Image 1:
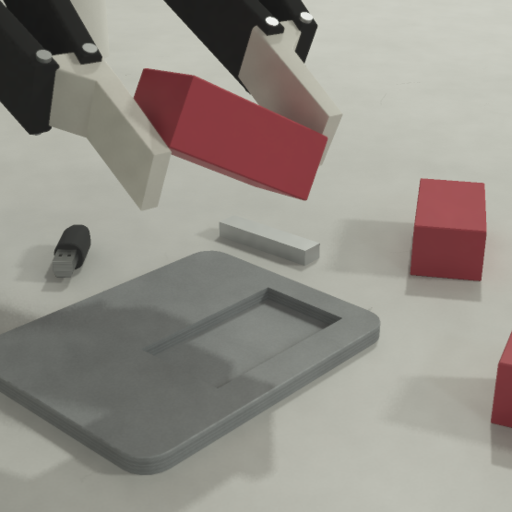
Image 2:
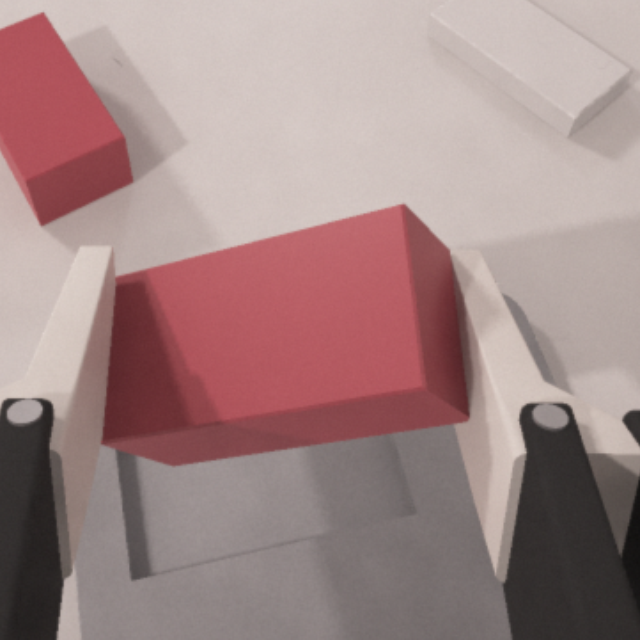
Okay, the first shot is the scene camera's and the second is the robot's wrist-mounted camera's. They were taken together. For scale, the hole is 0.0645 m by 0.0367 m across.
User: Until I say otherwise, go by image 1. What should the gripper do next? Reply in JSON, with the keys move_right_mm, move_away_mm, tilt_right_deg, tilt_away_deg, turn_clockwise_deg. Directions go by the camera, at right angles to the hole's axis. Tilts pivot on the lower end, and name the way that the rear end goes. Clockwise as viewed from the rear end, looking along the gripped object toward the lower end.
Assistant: {"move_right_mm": 9.5, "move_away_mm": 2.7, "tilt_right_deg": -19, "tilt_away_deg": -23, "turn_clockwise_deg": -13}
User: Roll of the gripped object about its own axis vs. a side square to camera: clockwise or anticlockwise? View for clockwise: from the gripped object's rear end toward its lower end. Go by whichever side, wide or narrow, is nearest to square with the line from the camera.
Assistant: anticlockwise
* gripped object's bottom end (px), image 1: (216, 169)
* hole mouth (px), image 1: (245, 333)
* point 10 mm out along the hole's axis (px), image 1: (245, 308)
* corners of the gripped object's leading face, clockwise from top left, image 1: (122, 135), (169, 148), (304, 200), (254, 186)
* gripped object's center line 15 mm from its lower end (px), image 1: (231, 125)
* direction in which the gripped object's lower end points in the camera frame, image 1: [-0.32, 0.95, 0.02]
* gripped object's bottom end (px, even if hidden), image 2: (309, 361)
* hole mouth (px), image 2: (259, 463)
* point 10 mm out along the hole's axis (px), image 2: (259, 448)
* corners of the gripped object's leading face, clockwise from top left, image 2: (179, 314), (448, 253), (472, 418), (176, 463)
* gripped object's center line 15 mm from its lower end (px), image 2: (269, 338)
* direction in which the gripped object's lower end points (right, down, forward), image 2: [0.48, 0.45, 0.75]
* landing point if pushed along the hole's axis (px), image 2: (300, 477)
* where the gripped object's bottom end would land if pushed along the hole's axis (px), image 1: (218, 337)
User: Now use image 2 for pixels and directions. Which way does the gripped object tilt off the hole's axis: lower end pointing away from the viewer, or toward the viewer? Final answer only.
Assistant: away
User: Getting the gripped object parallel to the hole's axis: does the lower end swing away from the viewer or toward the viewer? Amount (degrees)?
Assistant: toward, 9.7°
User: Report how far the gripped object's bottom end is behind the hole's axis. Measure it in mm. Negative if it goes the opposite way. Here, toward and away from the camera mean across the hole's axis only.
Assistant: -2.6
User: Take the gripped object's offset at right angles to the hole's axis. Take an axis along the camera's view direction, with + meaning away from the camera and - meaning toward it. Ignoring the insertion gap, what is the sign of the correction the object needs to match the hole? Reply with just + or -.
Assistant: +
